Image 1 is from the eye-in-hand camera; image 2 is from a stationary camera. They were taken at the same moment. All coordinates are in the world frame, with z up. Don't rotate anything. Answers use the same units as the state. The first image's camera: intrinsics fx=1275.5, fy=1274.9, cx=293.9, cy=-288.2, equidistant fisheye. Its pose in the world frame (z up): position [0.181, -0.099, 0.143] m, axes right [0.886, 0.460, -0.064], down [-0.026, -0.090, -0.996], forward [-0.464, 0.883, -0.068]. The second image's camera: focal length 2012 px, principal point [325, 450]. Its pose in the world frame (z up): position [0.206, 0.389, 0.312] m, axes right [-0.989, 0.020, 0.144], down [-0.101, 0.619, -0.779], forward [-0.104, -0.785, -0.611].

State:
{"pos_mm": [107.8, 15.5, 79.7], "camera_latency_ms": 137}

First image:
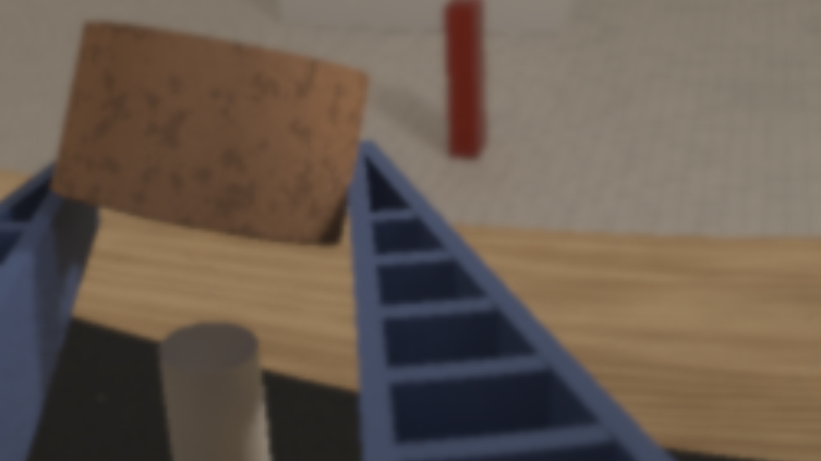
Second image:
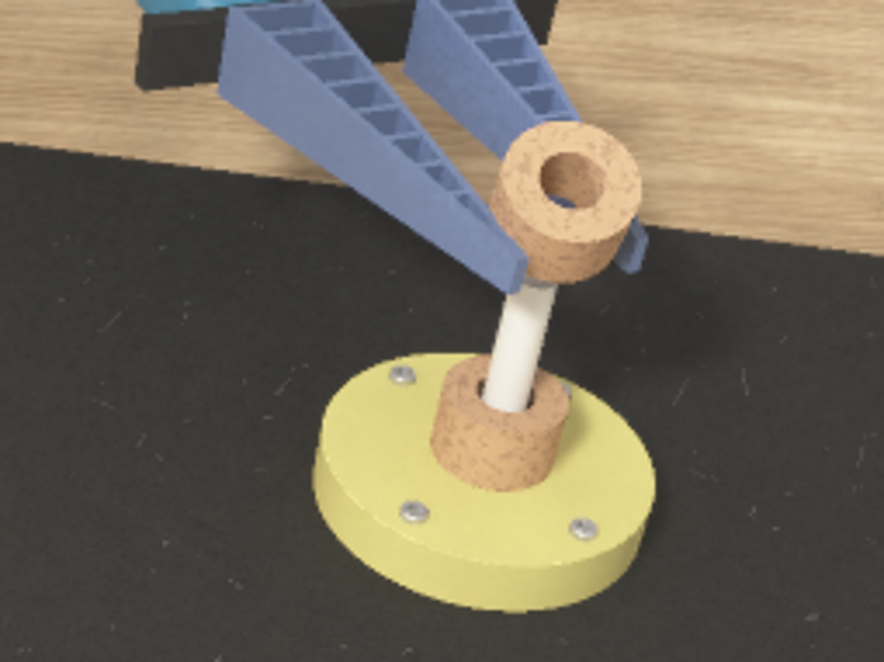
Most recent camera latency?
137 ms
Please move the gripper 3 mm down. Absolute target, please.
[107.8, 15.5, 76.7]
